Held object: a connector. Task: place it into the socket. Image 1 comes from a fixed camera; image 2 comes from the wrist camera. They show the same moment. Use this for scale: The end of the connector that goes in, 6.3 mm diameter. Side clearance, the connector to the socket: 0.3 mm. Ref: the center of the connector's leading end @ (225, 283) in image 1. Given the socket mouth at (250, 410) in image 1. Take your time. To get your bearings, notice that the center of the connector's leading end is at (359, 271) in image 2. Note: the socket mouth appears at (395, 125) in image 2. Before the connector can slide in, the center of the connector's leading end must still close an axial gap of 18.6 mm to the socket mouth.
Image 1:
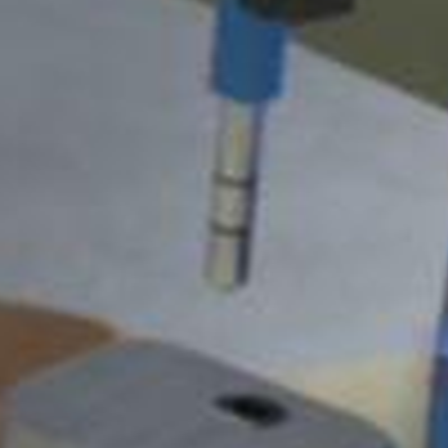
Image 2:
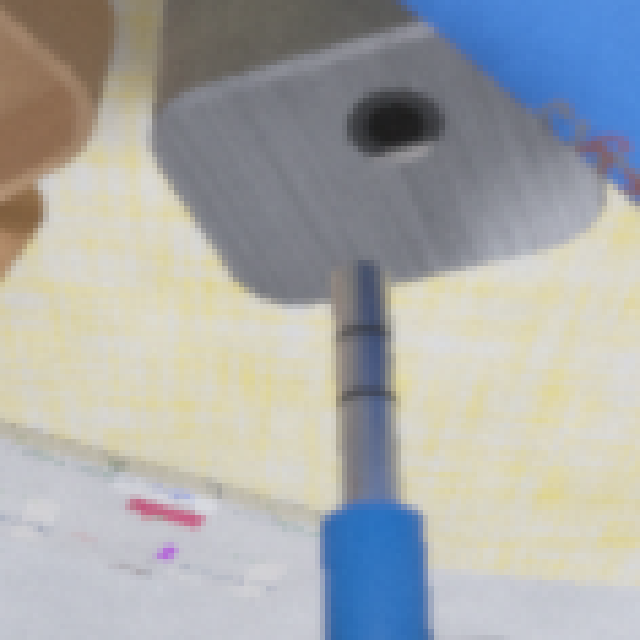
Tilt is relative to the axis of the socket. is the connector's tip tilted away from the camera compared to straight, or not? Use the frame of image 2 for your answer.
no

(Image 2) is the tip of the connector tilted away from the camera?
no

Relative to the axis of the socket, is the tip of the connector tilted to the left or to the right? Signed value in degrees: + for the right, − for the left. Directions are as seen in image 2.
0

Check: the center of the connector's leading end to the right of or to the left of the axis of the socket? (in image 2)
left

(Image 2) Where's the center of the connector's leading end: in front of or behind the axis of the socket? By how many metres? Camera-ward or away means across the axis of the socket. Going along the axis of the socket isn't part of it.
behind, 0.0041 m

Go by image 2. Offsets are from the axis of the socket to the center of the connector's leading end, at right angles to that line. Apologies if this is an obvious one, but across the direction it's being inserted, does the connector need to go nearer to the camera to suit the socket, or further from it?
nearer
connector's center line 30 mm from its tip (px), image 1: (245, 89)
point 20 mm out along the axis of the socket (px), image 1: (271, 283)
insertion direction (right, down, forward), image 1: [-0.14, 0.92, 0.37]
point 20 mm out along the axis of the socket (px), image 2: (406, 253)
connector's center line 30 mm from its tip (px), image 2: (372, 523)
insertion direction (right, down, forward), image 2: [0.01, -0.85, 0.52]
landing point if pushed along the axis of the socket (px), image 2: (353, 153)
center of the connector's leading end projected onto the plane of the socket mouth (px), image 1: (207, 401)

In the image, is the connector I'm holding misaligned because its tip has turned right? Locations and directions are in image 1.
Yes
